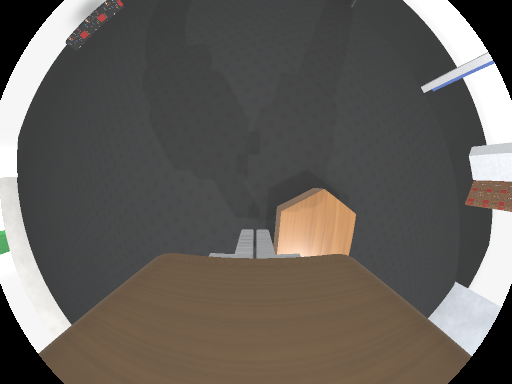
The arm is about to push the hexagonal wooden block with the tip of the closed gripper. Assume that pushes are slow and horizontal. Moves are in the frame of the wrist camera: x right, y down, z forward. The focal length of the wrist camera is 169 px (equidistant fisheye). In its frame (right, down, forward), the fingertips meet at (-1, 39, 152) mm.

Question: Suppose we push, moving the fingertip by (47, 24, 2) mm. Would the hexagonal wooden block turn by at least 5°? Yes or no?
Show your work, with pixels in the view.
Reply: The push goes from (255, 233) to (302, 255).
In the view, it goes mostly right.
The center of mass is at (313, 232).
The push's line passes below the center of mass.
Pushing right, below the center of mass, turns it counterclockwise.
Answer: Yes

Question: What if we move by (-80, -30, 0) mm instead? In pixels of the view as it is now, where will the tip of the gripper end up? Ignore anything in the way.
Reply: (173, 201)

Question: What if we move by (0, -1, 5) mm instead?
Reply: (255, 231)

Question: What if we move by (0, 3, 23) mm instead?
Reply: (255, 231)

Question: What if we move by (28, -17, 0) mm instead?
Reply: (285, 215)
